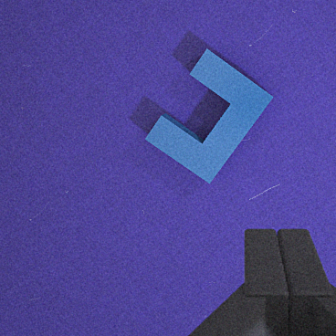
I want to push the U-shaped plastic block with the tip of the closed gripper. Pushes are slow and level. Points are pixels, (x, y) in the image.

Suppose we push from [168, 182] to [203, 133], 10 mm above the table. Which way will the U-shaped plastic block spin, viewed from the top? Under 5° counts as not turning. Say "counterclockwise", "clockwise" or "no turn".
no turn

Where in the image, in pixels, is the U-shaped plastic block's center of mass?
[214, 120]

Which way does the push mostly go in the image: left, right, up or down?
up
